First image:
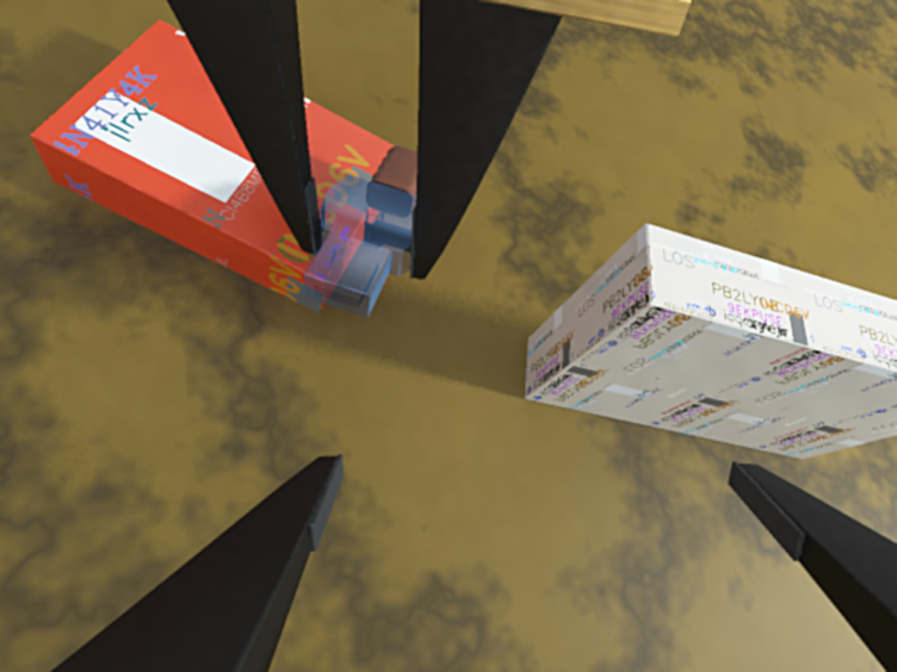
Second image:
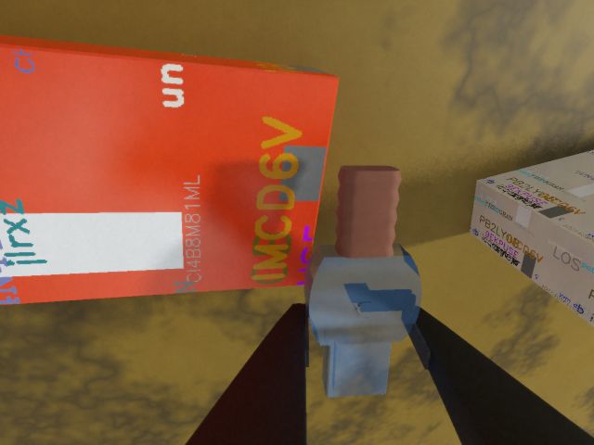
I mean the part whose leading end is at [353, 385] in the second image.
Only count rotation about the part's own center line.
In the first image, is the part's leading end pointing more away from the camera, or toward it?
Toward
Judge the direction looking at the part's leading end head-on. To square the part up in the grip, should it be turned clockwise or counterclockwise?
Counterclockwise
